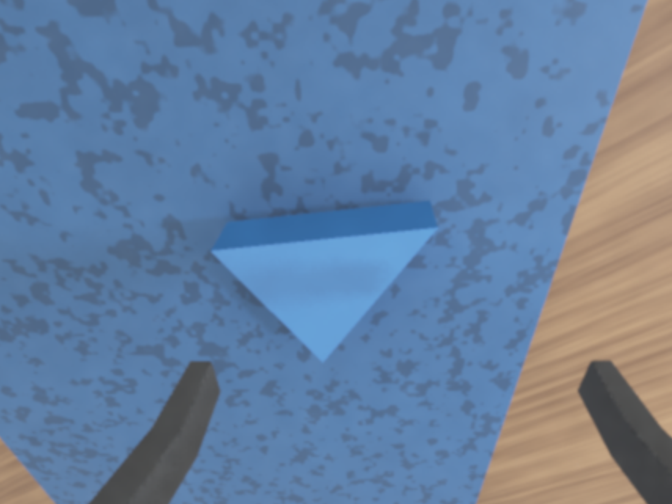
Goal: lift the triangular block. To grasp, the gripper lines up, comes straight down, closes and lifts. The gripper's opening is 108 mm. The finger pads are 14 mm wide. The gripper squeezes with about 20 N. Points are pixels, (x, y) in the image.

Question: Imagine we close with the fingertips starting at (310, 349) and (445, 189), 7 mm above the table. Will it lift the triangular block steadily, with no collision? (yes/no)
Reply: yes
